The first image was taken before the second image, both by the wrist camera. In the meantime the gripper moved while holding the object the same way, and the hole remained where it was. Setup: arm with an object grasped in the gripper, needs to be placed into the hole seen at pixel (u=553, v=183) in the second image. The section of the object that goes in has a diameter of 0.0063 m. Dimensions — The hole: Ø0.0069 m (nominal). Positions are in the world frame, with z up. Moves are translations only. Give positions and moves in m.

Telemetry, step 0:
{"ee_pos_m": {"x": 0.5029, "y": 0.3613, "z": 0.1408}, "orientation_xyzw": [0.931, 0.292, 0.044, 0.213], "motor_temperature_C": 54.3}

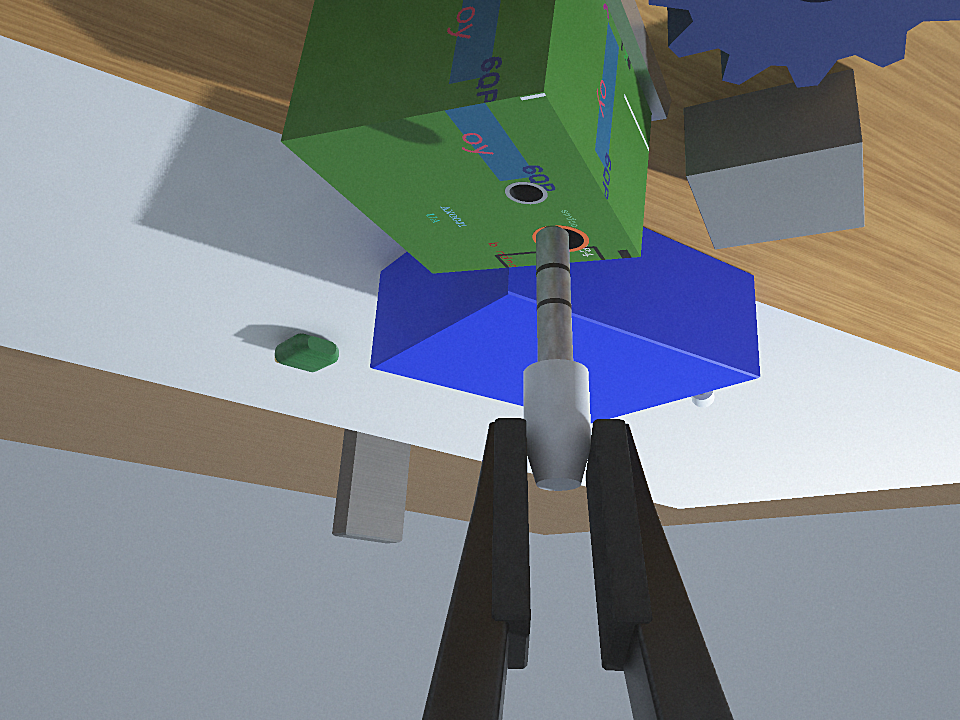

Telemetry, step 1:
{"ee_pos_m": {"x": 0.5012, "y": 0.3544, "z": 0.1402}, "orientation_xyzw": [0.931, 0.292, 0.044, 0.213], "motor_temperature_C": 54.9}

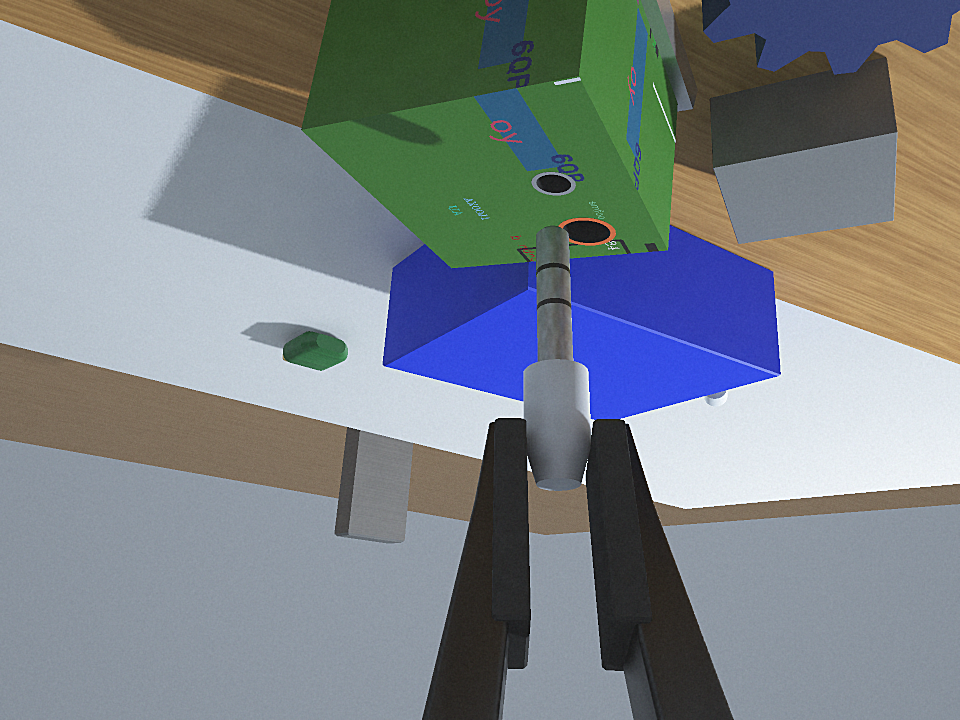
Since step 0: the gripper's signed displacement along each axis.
{"x": -0.0017, "y": -0.0069, "z": -0.0006}
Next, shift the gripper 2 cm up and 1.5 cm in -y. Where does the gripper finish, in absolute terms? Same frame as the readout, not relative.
{"x": 0.5012, "y": 0.3394, "z": 0.1602}
